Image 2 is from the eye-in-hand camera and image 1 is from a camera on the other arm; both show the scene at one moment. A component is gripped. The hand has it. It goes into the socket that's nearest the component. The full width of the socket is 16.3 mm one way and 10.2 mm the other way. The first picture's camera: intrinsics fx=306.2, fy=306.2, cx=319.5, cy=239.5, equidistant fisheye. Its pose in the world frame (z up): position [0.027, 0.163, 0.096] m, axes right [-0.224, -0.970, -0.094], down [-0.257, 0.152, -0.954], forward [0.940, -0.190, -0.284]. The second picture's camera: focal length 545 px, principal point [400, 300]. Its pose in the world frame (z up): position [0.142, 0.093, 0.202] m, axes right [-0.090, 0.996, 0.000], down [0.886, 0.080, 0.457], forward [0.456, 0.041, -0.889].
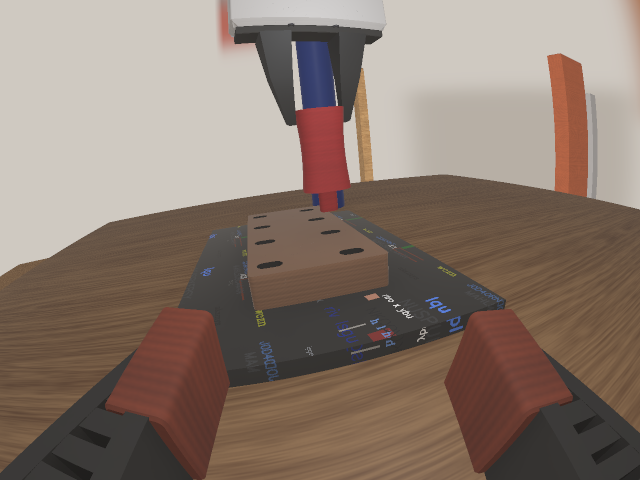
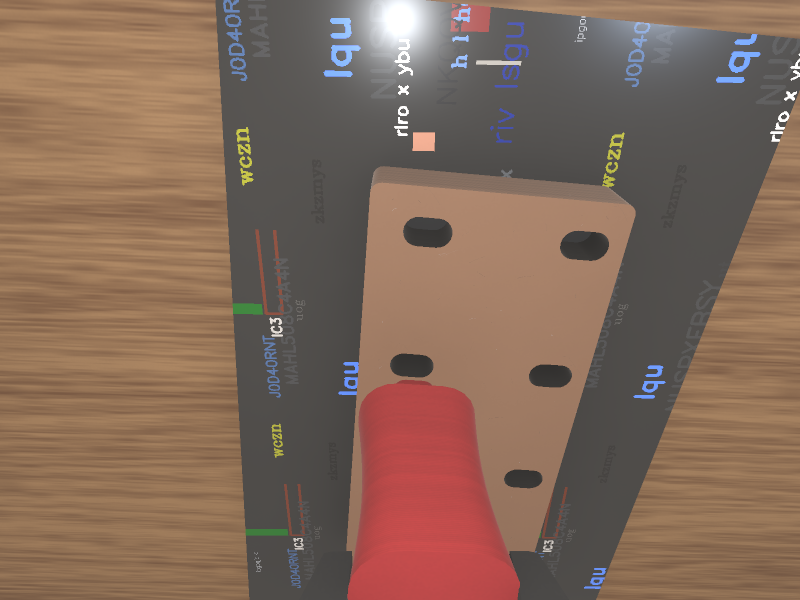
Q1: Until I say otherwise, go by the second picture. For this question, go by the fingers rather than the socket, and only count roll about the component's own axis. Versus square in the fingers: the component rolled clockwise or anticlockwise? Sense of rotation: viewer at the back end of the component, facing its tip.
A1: clockwise
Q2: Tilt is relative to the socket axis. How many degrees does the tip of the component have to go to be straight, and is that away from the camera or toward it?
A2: 3°, toward the camera
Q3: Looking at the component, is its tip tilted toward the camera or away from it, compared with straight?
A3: away
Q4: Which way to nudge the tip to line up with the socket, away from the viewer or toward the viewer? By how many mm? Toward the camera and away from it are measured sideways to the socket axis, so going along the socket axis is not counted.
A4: away, 2.3 mm
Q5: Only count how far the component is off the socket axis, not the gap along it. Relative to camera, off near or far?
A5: Near
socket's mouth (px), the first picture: [330, 232]
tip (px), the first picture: [329, 210]
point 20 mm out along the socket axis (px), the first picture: [328, 207]
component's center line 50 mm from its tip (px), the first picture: [322, 145]
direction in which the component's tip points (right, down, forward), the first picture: [0.11, 0.93, 0.34]
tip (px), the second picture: [413, 389]
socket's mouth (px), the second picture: [411, 365]
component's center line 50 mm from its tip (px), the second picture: [424, 499]
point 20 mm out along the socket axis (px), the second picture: [412, 398]
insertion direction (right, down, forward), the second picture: [0.00, -0.46, 0.89]
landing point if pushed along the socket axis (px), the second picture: [412, 360]
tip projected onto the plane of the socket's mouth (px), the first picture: [331, 232]
